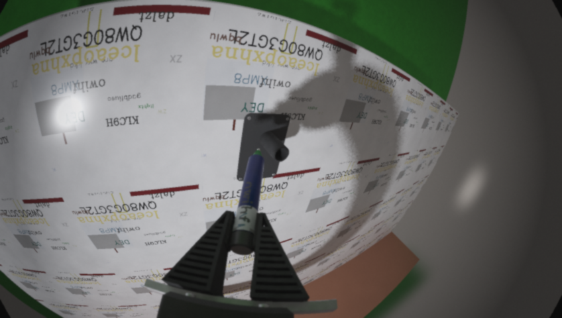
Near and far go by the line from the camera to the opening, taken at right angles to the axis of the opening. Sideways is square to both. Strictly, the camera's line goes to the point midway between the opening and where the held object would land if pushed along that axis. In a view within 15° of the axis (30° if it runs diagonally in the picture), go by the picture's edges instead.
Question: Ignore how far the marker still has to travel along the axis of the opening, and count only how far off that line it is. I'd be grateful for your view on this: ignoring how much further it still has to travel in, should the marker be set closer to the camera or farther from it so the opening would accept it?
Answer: farther
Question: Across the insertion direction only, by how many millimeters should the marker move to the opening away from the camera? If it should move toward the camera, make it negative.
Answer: +31.9 mm
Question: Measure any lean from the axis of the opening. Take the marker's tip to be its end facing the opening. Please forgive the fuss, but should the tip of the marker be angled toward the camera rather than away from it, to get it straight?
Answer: Yes
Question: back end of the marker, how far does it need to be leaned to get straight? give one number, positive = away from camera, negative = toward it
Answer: +16°
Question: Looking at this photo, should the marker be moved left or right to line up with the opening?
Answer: It should be moved right.
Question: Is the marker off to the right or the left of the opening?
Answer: It's off to the left.
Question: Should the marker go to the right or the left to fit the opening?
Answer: It should go to the right.
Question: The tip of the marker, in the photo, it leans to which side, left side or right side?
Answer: right
